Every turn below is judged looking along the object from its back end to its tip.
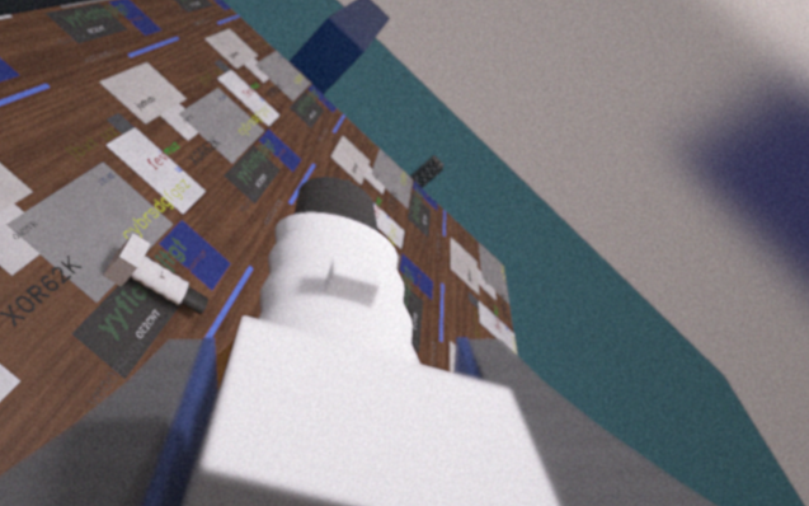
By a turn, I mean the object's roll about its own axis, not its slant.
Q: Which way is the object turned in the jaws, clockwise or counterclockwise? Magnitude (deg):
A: clockwise, 18°
